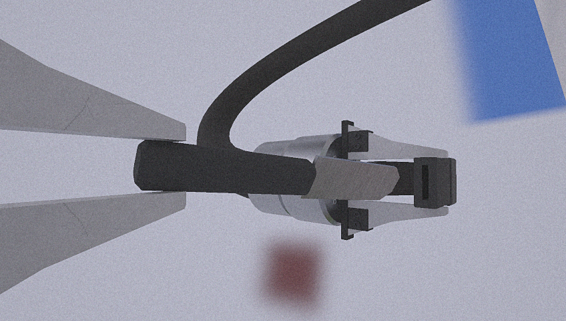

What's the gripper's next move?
Tilt the grasped knife's rear end 14° right and 4° toward the bottom of the picture, pivoting on its tip. Twist it 30° counterclockwise, as seen from its rear end. Shift the grasped knife 6.9 mm right. Then slide it straight in.

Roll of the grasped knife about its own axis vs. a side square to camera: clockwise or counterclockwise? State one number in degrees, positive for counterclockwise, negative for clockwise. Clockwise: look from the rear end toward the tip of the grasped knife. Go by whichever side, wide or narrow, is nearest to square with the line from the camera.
-28

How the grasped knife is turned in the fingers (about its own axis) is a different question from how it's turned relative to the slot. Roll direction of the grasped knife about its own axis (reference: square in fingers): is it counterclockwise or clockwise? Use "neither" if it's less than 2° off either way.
Clockwise

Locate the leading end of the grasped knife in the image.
(395, 184)

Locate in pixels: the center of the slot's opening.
(425, 182)

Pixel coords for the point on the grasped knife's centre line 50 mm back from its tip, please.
(332, 179)

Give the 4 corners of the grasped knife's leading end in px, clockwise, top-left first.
(398, 176), (399, 177), (391, 191), (390, 191)

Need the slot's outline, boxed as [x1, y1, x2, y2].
[421, 165, 428, 200]

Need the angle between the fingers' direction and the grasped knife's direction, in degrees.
19°

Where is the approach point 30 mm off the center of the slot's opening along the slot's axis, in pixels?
(411, 183)

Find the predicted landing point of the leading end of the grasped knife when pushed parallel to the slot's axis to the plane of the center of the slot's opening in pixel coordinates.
(413, 182)

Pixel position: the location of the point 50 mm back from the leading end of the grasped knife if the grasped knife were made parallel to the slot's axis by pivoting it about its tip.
(355, 187)
